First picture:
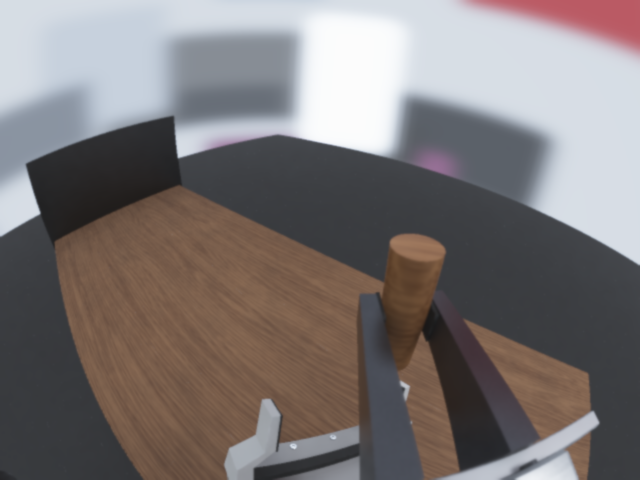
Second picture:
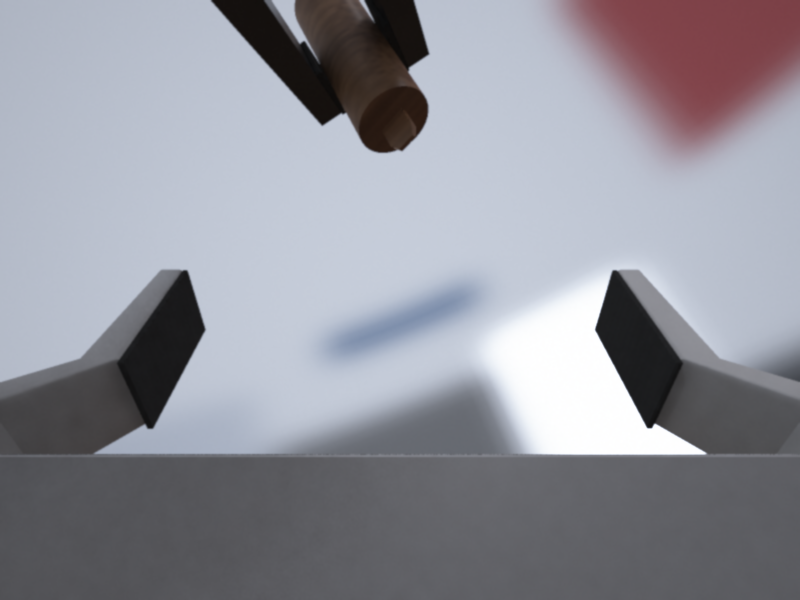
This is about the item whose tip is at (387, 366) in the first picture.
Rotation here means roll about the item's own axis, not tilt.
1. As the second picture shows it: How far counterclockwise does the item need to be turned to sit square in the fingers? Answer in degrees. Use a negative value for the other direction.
-19.5

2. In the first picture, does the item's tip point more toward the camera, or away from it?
away

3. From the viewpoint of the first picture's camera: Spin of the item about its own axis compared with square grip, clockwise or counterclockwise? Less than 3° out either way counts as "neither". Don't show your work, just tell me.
clockwise

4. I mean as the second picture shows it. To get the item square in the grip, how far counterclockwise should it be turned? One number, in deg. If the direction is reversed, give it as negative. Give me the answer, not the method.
-19.5
